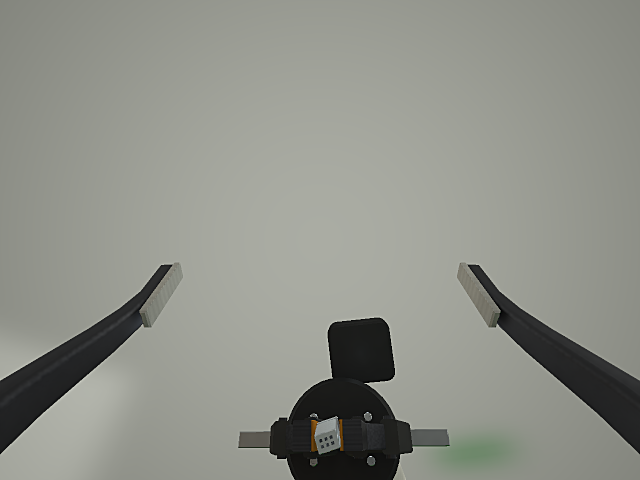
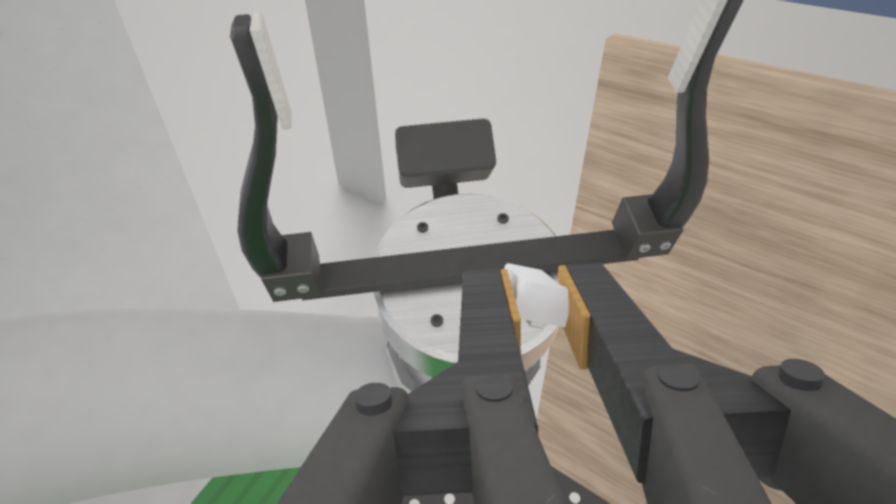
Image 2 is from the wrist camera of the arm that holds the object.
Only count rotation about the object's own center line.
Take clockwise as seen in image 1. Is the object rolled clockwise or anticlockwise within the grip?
Anticlockwise
